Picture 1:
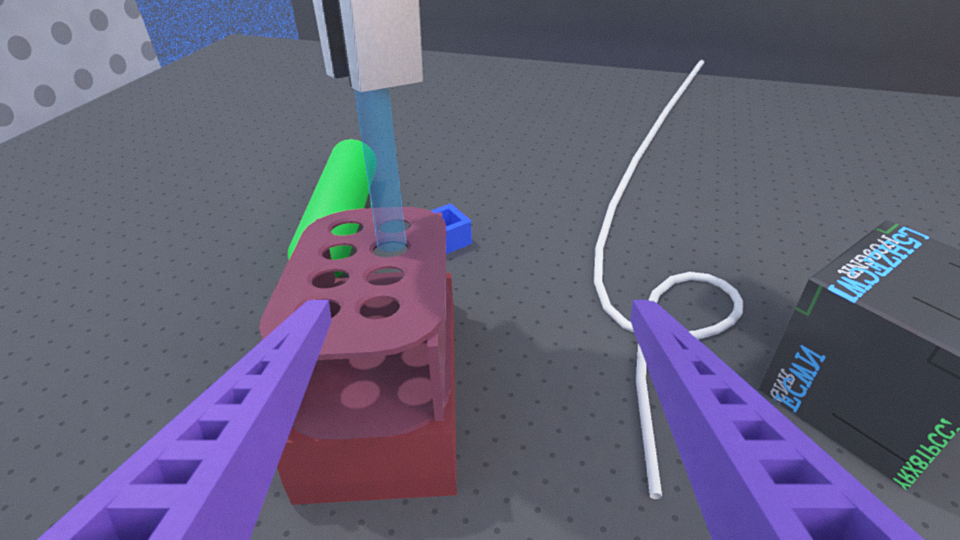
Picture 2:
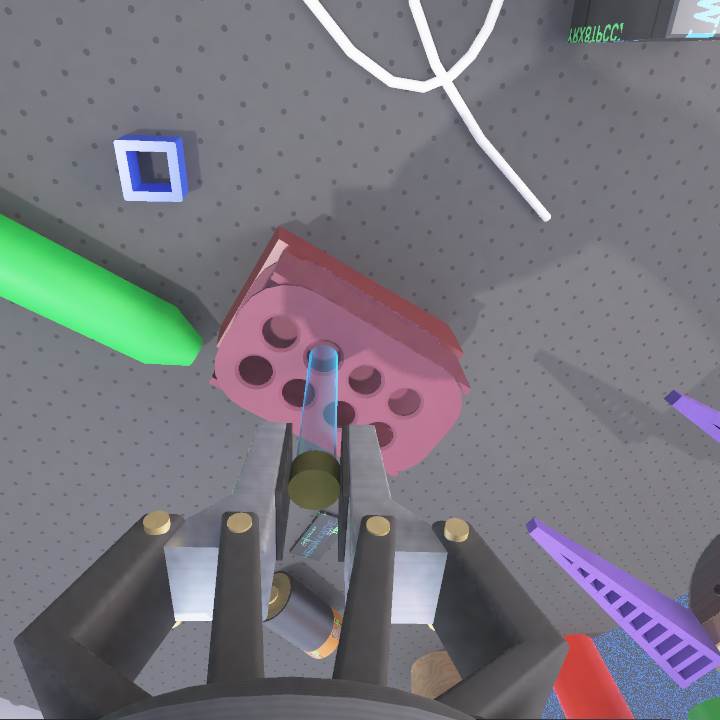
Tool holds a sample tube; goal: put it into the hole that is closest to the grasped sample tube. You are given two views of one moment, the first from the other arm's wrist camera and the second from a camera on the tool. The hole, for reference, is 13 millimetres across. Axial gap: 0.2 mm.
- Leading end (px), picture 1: [392, 245]
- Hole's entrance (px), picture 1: [390, 246]
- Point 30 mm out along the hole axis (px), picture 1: [380, 170]
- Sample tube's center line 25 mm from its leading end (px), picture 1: [383, 183]
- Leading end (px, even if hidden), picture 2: [323, 356]
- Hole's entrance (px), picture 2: [323, 358]
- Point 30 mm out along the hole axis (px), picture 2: [320, 400]
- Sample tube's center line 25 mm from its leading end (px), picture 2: [321, 390]
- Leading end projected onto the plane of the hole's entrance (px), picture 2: [323, 356]
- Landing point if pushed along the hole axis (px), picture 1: [392, 246]

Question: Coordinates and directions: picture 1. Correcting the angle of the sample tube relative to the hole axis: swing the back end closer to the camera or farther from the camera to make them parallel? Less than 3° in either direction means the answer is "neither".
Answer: neither

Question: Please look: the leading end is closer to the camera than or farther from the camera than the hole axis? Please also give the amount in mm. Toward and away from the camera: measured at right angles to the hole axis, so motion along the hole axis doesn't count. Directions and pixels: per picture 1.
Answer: 0.3 mm farther
